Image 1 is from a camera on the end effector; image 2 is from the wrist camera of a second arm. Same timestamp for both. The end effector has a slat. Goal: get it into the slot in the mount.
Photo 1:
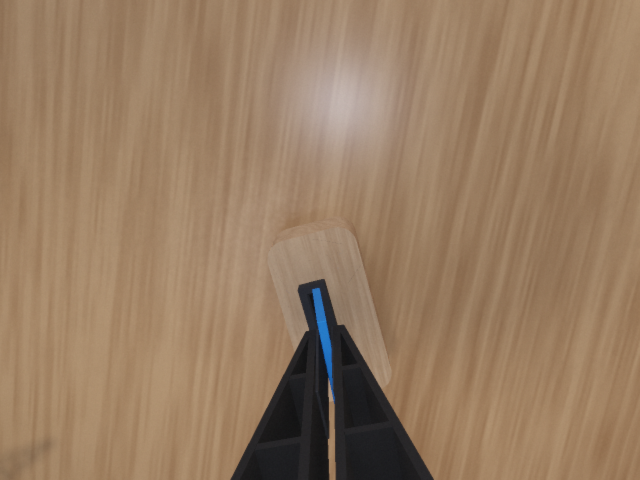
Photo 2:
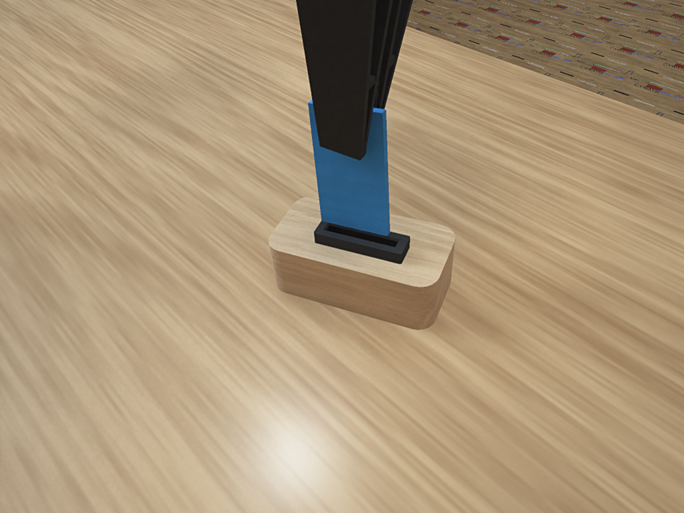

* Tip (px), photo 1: (323, 323)
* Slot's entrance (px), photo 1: (322, 328)
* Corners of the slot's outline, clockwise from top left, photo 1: (308, 295), (317, 293), (336, 360), (328, 362)
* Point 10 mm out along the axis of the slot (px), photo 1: (322, 338)
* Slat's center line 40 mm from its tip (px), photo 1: (329, 358)
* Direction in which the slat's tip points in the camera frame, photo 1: [-0.04, -0.13, 0.99]
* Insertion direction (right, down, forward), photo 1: [0.03, -0.22, 0.98]
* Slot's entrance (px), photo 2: (361, 234)
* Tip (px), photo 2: (355, 226)
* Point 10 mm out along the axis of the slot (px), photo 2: (360, 213)
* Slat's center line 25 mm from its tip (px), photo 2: (350, 165)
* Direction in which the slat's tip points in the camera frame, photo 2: [0.08, 0.80, 0.60]
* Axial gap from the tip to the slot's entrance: 2.2 mm
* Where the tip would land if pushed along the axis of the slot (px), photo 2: (355, 231)
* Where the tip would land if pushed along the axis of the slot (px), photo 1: (323, 321)
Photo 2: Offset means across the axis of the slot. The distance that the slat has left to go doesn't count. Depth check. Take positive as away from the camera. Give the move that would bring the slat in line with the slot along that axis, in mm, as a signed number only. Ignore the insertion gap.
-1.9
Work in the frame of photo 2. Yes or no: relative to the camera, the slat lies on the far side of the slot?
Yes
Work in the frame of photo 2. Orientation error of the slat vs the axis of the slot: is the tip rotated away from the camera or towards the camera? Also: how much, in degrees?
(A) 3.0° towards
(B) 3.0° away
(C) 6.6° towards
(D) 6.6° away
C
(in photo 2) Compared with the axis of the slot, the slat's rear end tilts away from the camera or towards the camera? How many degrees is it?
Away, 6.6°
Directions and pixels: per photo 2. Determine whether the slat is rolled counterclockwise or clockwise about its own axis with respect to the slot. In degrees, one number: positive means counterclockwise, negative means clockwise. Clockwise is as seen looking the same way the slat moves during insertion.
-4.0
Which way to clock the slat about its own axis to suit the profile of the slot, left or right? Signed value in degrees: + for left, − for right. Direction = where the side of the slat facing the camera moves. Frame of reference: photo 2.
-4.0
